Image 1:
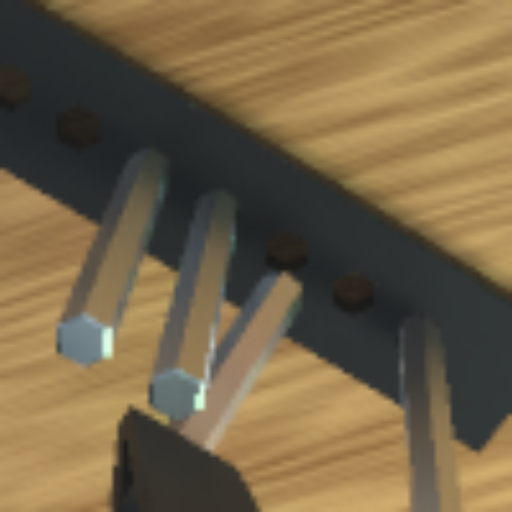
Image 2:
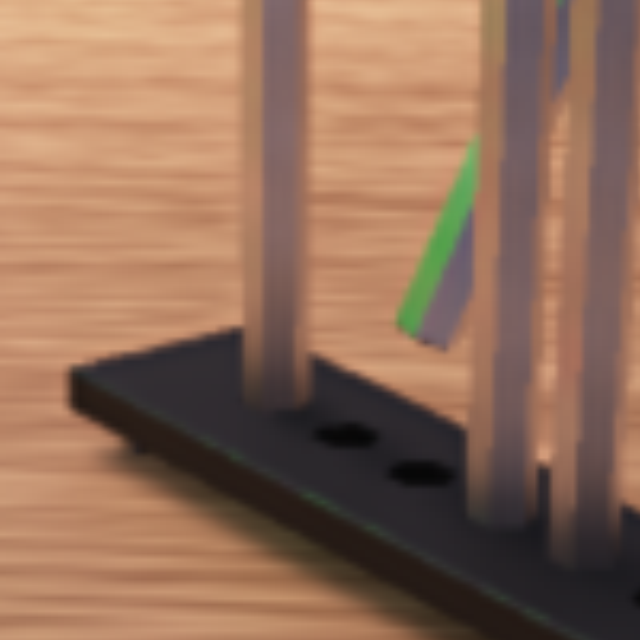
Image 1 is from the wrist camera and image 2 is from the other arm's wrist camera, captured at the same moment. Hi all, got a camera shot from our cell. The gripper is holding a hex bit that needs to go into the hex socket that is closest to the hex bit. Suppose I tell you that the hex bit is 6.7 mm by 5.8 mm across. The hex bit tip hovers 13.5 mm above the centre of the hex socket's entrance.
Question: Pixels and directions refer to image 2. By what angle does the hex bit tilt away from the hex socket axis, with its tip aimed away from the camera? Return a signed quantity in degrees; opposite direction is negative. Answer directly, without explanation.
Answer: -7
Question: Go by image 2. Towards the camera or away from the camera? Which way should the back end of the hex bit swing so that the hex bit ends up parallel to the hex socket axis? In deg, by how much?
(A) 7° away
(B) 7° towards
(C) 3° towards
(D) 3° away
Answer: B
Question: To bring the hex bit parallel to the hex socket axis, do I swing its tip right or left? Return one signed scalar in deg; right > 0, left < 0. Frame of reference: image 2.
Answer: 22
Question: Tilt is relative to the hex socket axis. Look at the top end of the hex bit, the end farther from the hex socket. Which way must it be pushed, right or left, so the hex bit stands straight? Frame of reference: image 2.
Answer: Left
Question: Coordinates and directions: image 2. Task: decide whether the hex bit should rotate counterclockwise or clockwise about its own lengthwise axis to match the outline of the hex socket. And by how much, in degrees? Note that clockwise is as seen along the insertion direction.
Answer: Hard to tell from this view: somewhere between 9° clockwise and 19° counterclockwise. A closer look or another angle would help.
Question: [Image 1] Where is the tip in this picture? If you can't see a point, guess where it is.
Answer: (283, 289)
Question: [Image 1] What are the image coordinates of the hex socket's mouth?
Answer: (286, 252)
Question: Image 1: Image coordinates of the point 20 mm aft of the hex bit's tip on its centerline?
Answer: (228, 376)
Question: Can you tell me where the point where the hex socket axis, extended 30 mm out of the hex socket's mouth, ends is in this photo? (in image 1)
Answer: (277, 337)
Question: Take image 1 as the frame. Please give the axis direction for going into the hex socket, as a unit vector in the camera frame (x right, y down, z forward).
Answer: [0.10, -0.45, 0.89]
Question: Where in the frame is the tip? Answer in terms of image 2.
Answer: (424, 338)
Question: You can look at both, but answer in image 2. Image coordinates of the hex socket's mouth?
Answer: (422, 473)
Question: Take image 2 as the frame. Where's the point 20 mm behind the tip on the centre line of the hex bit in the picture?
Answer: (511, 140)
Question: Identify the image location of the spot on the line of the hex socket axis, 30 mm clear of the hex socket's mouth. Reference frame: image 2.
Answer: (429, 166)
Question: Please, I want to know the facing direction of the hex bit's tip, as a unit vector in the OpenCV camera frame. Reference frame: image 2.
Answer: [-0.41, 0.85, 0.33]
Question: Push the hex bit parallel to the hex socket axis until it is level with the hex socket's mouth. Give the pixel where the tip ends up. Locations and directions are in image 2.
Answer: (421, 473)
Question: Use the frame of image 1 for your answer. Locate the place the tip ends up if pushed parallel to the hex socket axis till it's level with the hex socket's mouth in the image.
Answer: (287, 254)
